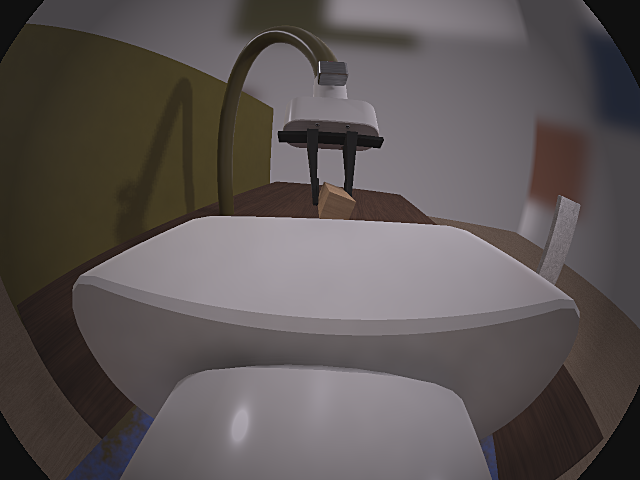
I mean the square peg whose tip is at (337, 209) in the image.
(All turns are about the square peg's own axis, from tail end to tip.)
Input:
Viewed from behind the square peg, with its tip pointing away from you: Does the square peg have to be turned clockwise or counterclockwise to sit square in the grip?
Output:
clockwise
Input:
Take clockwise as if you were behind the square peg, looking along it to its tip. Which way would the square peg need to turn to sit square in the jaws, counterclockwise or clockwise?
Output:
clockwise
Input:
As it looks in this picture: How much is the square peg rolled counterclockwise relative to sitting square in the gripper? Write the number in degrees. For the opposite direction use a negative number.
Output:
-18
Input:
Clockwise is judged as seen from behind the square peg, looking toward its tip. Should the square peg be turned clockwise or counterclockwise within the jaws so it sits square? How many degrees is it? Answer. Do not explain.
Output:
18° clockwise
